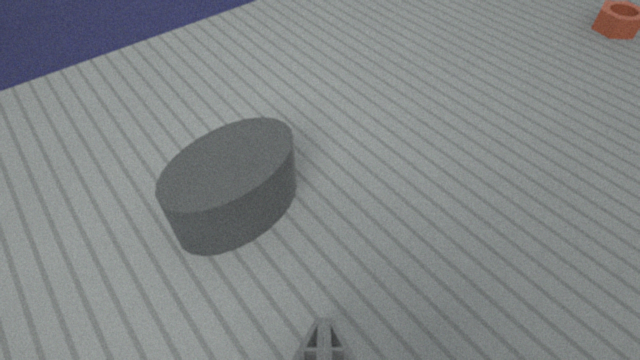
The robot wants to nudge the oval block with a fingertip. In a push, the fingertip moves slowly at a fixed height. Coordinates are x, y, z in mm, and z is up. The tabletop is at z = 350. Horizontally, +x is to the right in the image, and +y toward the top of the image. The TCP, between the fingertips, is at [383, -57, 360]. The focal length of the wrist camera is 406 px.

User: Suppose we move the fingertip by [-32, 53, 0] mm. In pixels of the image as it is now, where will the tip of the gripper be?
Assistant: [245, 202]

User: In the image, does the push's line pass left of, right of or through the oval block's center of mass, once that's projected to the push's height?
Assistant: Through it

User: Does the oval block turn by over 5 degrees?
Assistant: No.
